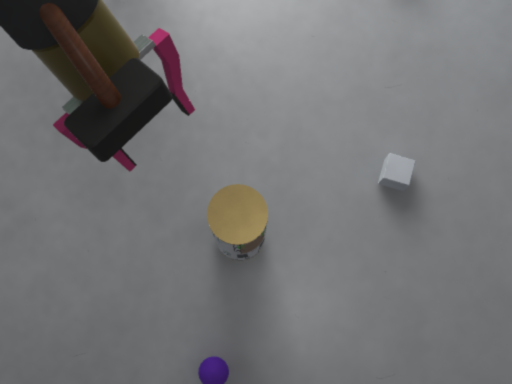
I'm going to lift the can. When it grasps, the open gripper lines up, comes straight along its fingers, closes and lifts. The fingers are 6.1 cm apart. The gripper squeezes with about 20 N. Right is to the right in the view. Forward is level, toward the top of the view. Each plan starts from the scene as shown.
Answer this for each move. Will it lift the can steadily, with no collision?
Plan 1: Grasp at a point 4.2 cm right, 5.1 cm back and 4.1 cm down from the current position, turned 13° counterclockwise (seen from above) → No.
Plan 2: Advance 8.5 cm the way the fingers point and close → No.
